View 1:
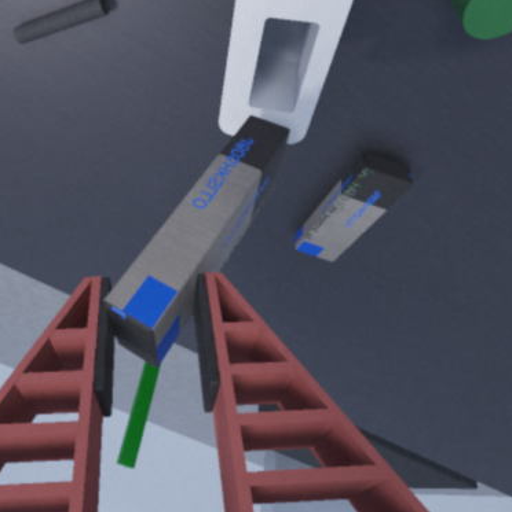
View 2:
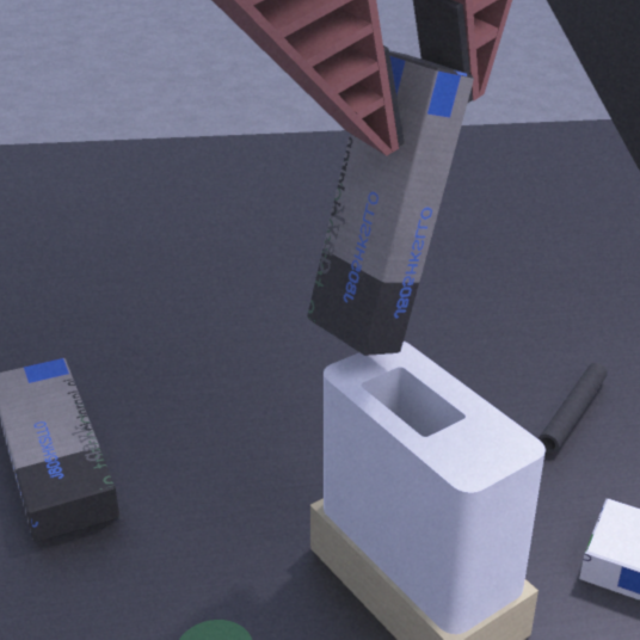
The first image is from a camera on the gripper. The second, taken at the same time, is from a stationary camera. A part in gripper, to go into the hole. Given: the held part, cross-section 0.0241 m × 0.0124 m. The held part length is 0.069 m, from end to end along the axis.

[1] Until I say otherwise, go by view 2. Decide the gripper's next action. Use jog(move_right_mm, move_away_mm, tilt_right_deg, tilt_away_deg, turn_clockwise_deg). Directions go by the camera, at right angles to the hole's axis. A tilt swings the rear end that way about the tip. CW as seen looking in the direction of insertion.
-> jog(15.2, -17.6, -12, -16, 1)
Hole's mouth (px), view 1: (280, 69)
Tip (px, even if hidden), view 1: (263, 152)
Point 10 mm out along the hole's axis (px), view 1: (278, 89)
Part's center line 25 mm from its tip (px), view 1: (224, 207)
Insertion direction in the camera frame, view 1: [0.24, -0.76, 0.60]
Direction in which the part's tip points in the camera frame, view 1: [0.54, -0.70, 0.47]
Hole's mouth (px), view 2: (412, 400)
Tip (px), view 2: (352, 336)
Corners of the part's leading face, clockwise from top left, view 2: (308, 319), (341, 318), (398, 353), (364, 355)
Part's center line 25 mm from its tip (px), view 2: (376, 241)
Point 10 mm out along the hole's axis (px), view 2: (414, 366)
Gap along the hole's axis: 6 mm
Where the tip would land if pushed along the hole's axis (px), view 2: (352, 355)
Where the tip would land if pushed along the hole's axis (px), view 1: (265, 140)
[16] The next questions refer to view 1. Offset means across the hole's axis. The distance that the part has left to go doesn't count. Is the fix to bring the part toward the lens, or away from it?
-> Toward the lens, 23 mm.
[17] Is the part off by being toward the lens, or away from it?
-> Away from the lens, 23 mm.
